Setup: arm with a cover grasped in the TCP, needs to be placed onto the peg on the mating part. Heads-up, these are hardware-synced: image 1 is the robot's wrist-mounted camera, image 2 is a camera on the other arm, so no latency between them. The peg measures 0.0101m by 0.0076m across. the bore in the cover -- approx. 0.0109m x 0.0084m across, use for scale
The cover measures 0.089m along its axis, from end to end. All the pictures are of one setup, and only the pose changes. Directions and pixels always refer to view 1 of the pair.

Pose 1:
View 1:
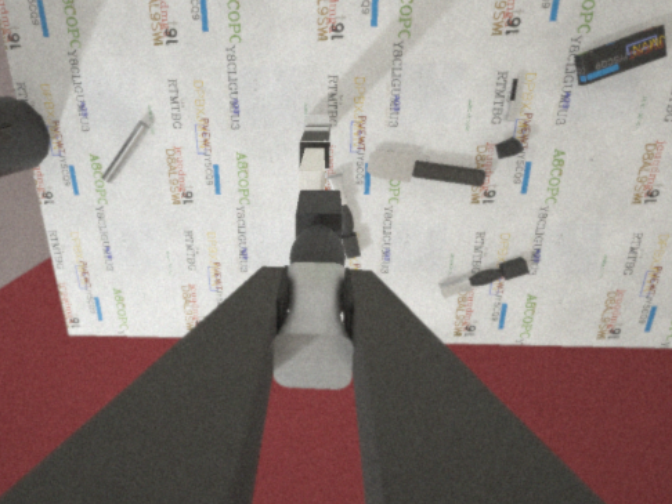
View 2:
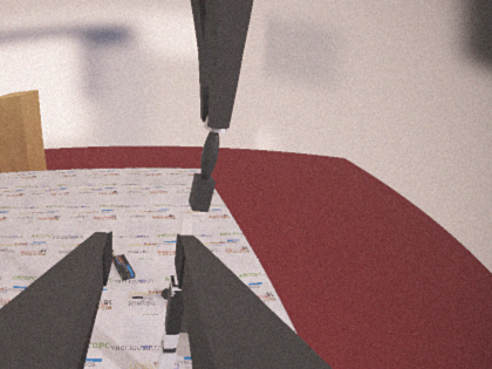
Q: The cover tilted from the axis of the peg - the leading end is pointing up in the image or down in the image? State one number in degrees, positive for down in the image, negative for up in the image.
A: -6
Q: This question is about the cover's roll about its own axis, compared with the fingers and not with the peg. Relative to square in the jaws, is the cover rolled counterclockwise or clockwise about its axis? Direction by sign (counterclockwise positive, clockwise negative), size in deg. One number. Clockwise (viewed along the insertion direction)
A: 1
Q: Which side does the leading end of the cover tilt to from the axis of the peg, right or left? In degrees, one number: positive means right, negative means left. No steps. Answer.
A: 1
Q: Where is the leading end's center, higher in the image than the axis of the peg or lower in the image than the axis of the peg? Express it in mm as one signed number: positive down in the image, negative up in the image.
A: 8.7
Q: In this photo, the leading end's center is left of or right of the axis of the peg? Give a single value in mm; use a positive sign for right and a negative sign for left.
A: 3.4
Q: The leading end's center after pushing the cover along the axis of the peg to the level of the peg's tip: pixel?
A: (319, 202)

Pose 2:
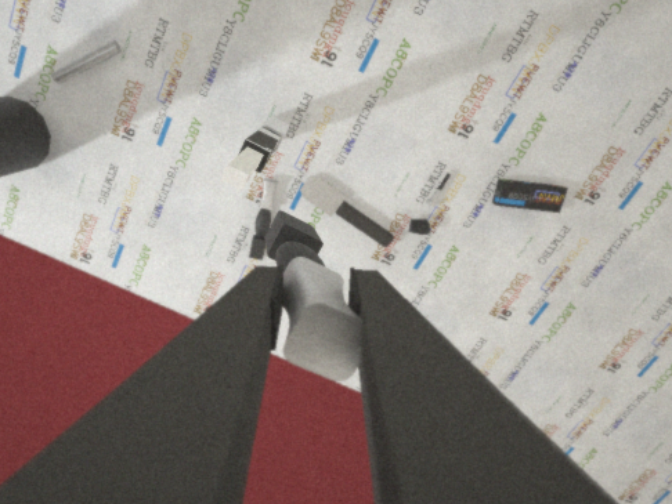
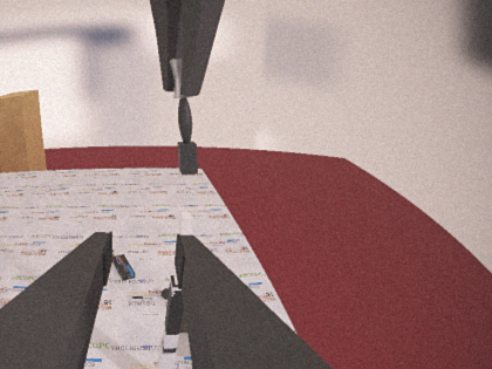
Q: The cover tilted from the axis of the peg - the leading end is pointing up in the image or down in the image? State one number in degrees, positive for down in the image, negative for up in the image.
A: 3
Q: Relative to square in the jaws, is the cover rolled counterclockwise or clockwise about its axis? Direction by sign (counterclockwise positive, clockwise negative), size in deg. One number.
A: -27
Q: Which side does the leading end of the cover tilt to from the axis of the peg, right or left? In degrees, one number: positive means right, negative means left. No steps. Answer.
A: -8
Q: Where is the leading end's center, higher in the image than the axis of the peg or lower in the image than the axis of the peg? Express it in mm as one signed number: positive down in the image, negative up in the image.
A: 17.4
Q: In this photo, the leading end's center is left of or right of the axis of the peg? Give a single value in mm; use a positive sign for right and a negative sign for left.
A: 24.8
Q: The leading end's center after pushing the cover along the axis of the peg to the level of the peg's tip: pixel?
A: (291, 216)

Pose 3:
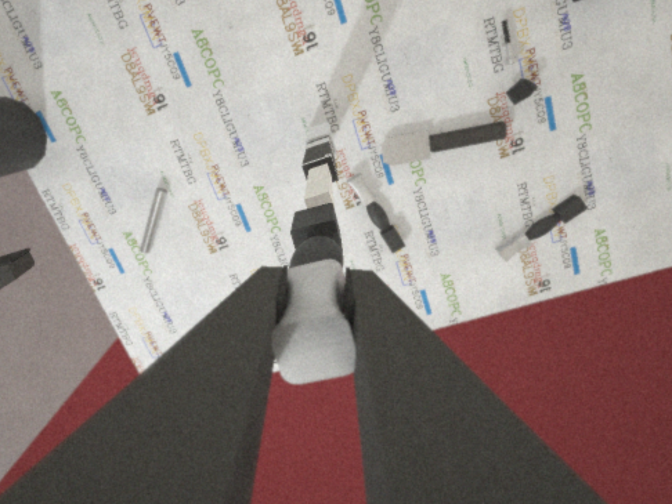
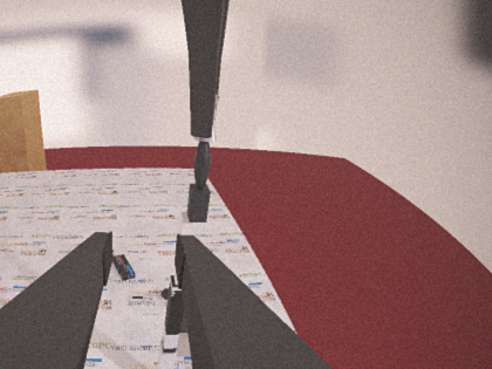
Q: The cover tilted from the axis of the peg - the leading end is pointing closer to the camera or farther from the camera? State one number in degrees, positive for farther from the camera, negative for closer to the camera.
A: 0
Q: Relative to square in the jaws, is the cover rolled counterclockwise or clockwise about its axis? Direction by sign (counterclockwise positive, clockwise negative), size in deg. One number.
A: 16
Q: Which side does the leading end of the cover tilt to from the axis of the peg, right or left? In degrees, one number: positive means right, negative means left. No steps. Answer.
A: 0
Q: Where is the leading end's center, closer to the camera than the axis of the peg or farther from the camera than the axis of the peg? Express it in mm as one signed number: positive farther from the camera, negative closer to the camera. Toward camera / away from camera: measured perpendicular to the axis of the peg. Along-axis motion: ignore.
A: 7.3
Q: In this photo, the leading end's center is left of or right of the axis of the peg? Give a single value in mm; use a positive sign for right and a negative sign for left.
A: -0.6
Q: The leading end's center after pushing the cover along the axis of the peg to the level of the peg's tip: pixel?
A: (317, 222)

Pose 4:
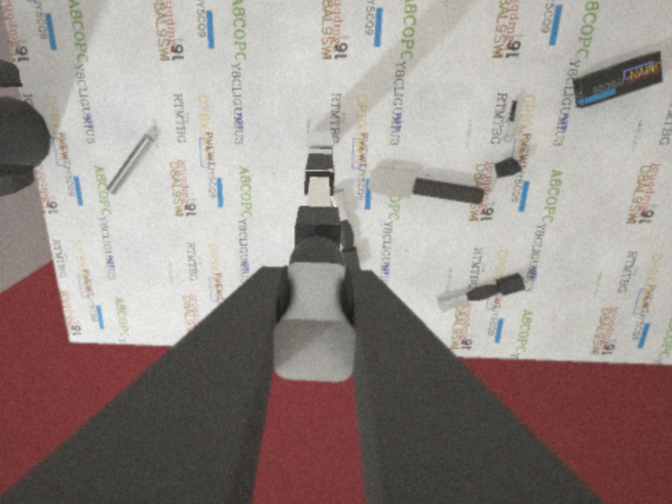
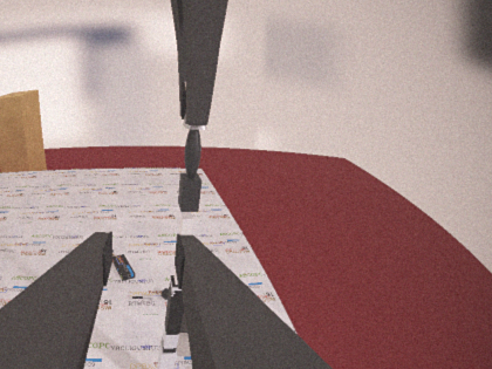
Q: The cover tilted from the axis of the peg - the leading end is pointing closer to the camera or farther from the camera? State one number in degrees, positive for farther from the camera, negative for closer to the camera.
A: 0
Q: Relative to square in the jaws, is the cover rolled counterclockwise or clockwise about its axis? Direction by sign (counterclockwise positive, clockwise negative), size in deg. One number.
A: 0
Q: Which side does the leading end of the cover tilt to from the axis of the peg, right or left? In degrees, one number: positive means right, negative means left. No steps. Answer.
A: 0
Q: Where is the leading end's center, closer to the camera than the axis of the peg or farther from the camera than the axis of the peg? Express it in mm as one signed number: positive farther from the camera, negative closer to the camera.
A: 0.0
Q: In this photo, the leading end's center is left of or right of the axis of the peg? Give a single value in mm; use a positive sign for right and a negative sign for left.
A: 0.0
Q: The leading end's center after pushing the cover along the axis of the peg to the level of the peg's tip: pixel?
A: (318, 217)
